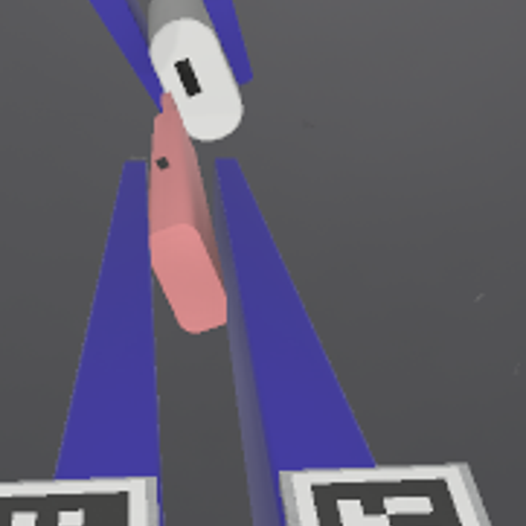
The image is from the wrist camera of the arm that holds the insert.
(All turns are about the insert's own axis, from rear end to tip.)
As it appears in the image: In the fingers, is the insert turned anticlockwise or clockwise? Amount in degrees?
20 degrees anticlockwise
